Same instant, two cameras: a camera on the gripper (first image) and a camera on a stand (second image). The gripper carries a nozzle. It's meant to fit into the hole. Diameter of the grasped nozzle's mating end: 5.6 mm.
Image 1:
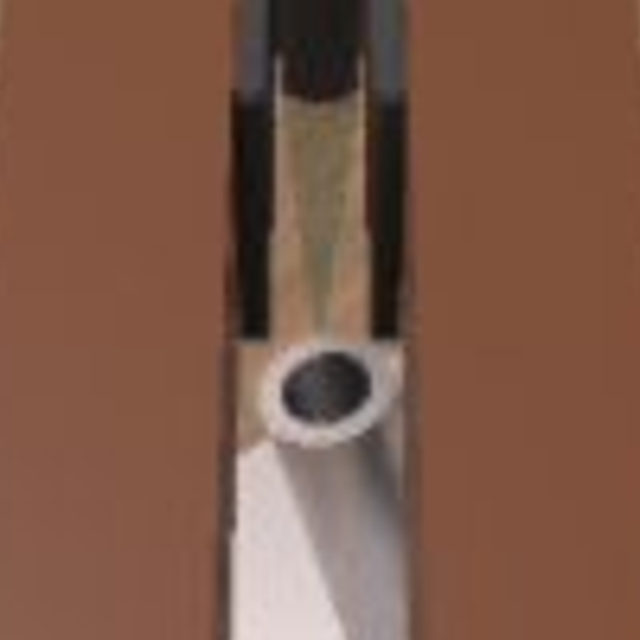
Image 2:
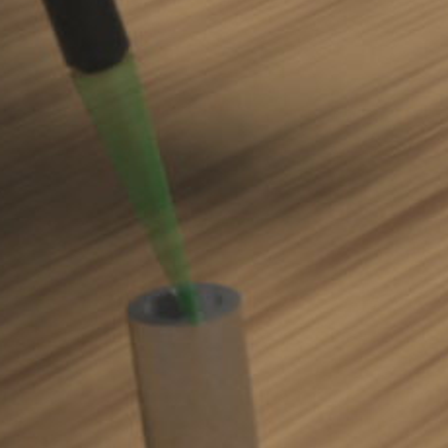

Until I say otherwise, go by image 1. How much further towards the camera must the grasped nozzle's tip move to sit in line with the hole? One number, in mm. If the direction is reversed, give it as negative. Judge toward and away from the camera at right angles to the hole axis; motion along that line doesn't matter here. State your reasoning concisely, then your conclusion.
Image 1: tip at [320, 326], hole at [326, 388]
Image 2: tip at [196, 324], hole at [183, 304]
Let g be the gap along the axis, d the offset away from image 1's camera, and s the offset to the right in image 1
s ≈ 1.0 mm
In image 1 it looks 4.8 mm out along the axis: 0.64 g + 0.77 d = 4.8
In image 2 it looks -2.0 mm out along the axis: 0.93 g - 0.35 d - 0.12 s = -2.0
Solving: g = 0.2 mm, d = 6.0 mm
Answer: 6.0
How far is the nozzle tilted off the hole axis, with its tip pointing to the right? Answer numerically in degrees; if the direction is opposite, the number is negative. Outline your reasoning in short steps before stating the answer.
Tip at [320, 326]
30 mm back along its center line: [320, 44]
If it were straight, that would be at [232, 54]
The difference has a component of 86.2 px to the right
At about 14.48 px/mm, that's 86.2 / 14.48 = 6.0 mm
Its tail end leans asin(6.0 / 30) = 12° that way, so its tip points to the left
Answer: -12
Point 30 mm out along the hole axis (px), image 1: [237, 119]
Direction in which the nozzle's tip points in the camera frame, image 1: [0.00, 0.79, 0.61]
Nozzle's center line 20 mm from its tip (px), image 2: [124, 127]
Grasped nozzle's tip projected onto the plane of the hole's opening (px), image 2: [196, 327]
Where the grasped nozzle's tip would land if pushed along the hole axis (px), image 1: [320, 328]
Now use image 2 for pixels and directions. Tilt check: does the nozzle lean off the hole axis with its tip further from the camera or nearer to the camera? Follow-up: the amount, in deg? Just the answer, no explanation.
2° further
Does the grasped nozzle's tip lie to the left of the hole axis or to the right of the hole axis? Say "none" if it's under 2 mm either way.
none
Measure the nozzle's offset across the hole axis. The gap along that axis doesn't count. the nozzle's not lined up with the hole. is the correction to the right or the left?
to the left
